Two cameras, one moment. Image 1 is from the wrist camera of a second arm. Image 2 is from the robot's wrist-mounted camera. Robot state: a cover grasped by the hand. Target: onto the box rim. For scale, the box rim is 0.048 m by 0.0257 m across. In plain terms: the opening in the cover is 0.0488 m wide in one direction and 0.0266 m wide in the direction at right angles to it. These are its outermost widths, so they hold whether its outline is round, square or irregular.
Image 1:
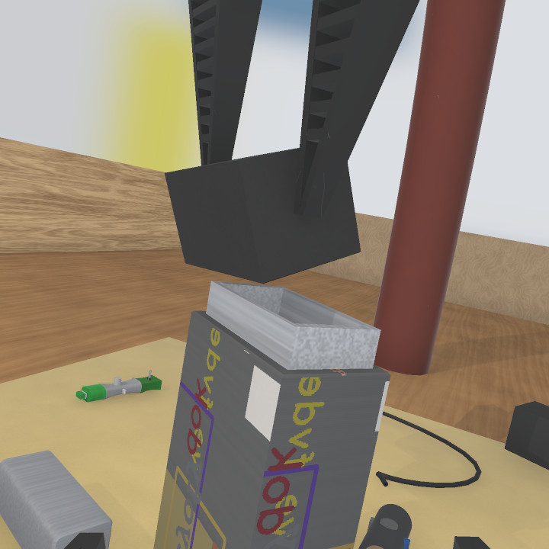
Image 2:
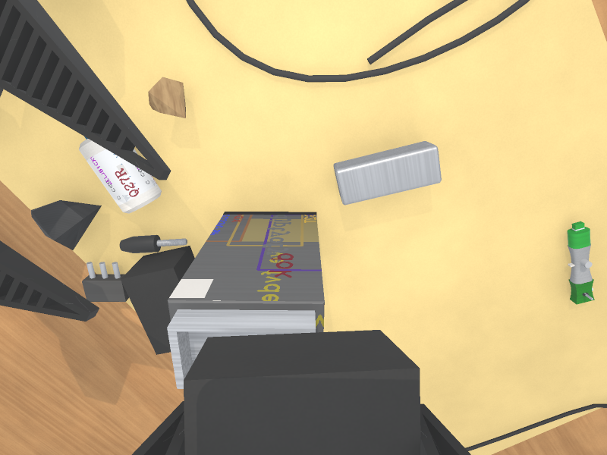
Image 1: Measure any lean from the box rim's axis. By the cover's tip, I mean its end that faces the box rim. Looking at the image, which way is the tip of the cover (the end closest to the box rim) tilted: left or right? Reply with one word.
right
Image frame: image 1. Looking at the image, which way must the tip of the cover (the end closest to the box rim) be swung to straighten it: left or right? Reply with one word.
left
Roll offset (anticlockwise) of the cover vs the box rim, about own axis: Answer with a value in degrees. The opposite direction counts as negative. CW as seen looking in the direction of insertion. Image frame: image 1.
0
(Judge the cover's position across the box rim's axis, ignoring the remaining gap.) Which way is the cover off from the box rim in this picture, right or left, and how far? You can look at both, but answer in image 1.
Left, 9.0 mm
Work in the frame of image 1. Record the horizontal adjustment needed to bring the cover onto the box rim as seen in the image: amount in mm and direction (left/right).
9.0 mm right
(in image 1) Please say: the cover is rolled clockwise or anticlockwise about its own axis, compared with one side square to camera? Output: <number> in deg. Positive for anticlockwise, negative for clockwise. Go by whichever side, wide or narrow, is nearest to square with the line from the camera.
27
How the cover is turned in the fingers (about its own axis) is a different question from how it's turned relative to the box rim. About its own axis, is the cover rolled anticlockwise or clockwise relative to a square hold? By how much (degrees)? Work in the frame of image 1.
anticlockwise, 1°
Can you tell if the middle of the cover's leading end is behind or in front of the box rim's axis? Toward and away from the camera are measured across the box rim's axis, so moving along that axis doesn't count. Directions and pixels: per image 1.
behind
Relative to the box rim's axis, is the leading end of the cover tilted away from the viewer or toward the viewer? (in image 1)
away
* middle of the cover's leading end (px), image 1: (264, 258)
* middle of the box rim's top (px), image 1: (288, 303)
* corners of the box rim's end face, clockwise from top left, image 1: (211, 280), (283, 286), (380, 329), (295, 326)
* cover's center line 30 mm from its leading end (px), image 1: (245, 158)
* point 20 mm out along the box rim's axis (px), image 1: (301, 231)
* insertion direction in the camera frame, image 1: [-0.18, 0.98, 0.13]
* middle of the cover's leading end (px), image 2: (296, 383)
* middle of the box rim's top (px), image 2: (243, 360)
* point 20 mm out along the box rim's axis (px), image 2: (232, 410)
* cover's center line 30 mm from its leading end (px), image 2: (305, 442)
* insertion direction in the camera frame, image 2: [0.01, -0.36, 0.93]
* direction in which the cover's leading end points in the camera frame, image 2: [-0.08, -0.01, 1.00]
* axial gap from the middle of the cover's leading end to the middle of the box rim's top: 9.2 mm
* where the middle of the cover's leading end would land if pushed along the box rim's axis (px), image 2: (297, 361)
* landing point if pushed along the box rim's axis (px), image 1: (259, 288)
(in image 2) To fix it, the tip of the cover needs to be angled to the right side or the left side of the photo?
It needs to be angled to the right side.
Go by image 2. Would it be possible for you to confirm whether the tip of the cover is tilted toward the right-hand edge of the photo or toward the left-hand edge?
It is tilted toward the left-hand edge.
